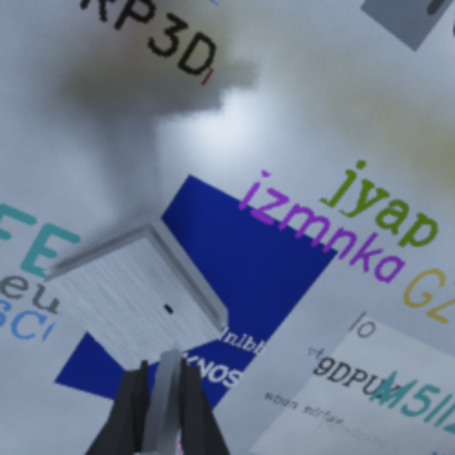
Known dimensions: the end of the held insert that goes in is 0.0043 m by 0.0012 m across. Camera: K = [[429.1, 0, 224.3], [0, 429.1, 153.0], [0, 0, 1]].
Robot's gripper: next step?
Tilt the held insert's back end 4 degrees right and 3 degrees closer to the camera, pivoting on its leading end. Move the held insert 4.8 mm left and 1.8 mm closer to the camera. Then push it straight in.
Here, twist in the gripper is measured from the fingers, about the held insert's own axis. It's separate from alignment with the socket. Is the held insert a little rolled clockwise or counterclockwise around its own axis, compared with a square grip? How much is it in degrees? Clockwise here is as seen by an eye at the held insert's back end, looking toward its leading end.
Unclear from this view: probably between 15 degrees counterclockwise and 64 degrees counterclockwise. A closer look or another angle would help.
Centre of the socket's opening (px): [168, 309]
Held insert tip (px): [178, 344]
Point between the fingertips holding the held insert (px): [165, 383]
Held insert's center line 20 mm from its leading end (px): [166, 403]
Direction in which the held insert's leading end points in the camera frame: [0.07, -0.48, 0.87]
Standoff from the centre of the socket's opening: 12.9 mm
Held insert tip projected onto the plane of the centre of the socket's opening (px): [181, 314]
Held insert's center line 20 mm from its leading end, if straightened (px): [171, 401]
